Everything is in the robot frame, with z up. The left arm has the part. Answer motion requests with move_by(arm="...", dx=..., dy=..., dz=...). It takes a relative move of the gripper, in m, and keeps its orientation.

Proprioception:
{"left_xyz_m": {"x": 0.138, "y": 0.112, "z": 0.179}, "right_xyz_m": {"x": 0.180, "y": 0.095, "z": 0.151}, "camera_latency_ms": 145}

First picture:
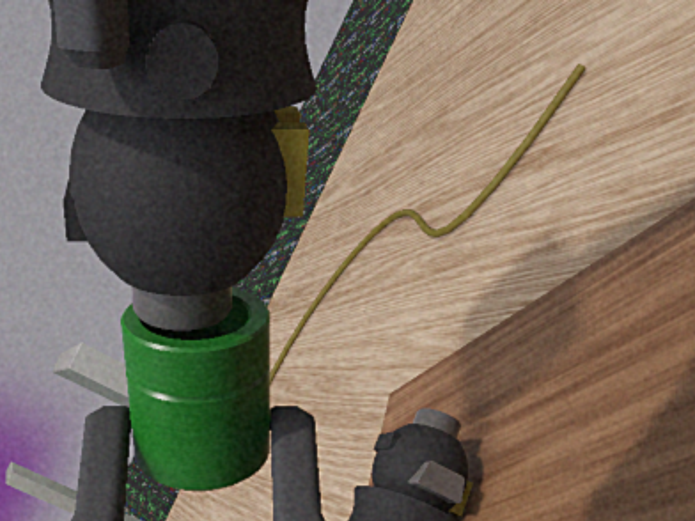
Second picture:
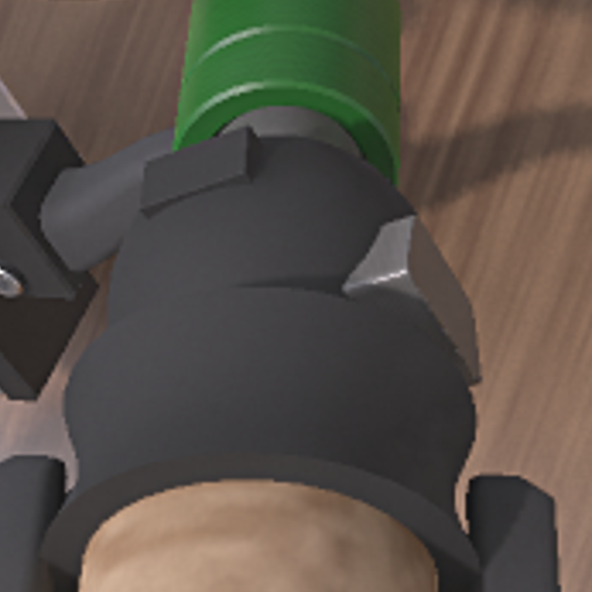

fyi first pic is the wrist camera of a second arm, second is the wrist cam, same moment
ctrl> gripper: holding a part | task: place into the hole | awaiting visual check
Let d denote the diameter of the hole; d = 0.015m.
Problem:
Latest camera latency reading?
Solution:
145 ms
